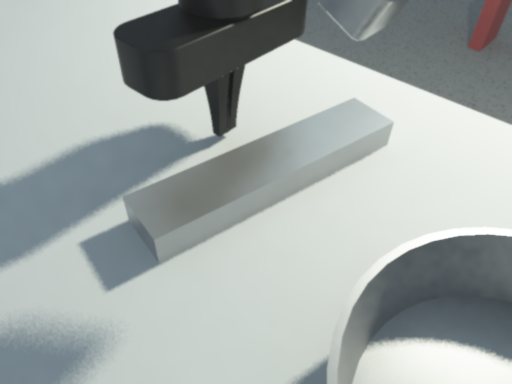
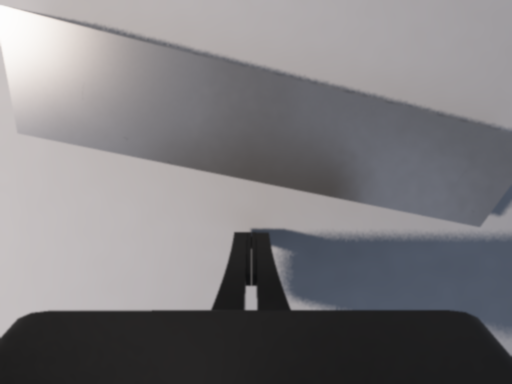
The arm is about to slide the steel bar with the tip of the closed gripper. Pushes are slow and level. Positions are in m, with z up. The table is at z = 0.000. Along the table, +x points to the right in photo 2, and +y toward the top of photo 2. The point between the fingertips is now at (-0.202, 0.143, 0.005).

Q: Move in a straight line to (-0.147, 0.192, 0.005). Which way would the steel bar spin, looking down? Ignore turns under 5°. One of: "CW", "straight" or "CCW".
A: CCW

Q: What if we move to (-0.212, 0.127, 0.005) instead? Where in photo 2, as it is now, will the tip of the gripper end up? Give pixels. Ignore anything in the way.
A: (230, 262)

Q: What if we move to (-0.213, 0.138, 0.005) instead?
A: (228, 246)

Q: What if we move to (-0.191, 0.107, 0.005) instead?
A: (271, 291)
